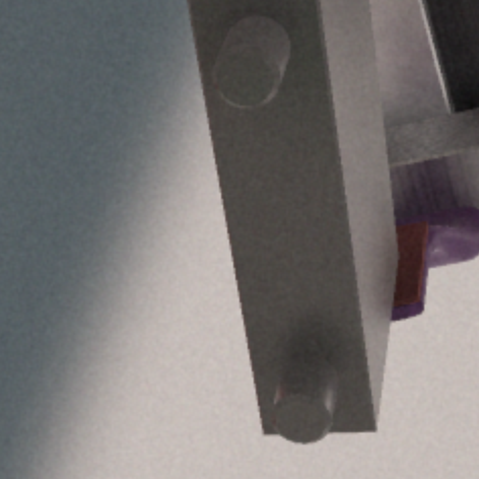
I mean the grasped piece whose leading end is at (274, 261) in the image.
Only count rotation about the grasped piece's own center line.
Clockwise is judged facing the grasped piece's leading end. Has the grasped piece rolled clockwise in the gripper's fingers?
Yes
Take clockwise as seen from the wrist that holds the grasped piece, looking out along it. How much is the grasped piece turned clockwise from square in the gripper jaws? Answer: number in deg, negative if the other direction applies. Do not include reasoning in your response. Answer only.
-9
